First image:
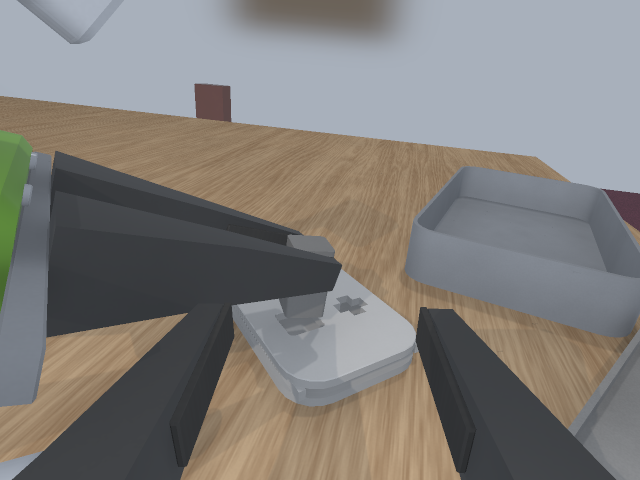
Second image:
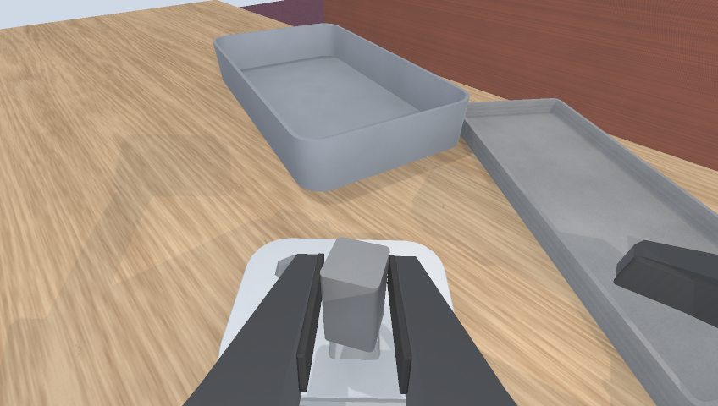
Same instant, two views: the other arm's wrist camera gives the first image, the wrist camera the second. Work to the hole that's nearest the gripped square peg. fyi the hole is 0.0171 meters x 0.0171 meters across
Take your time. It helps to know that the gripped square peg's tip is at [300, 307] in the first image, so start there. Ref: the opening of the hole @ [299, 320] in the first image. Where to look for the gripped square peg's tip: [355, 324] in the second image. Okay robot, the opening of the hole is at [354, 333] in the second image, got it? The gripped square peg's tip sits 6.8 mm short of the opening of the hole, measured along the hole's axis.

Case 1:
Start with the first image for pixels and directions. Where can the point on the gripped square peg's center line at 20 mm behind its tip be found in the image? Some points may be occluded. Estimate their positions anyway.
[307, 266]

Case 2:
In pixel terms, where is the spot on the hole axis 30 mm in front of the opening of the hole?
[302, 260]

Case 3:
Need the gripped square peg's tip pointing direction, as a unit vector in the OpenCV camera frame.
[-0.17, 0.92, 0.35]

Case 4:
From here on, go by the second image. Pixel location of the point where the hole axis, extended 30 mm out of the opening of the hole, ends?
[355, 285]

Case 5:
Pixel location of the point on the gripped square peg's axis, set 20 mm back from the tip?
[355, 285]

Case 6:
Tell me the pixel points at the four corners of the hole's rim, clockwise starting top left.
[332, 311], [378, 312], [379, 359], [328, 358]

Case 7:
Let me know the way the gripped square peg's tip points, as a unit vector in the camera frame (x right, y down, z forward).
[-0.02, 0.81, 0.58]

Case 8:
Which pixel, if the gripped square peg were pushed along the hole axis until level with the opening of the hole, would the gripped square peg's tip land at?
[354, 333]

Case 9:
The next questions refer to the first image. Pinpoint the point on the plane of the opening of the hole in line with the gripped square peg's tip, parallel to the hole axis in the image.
[299, 320]

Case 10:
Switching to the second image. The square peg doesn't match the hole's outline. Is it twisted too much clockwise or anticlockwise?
clockwise

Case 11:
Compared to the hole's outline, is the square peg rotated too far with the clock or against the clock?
with

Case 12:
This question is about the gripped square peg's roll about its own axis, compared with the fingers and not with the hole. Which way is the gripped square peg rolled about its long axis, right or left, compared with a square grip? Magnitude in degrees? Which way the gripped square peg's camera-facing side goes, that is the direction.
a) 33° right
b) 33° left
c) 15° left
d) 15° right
c

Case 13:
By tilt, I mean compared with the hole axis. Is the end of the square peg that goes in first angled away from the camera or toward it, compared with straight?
toward

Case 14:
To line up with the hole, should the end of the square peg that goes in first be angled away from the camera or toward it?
away
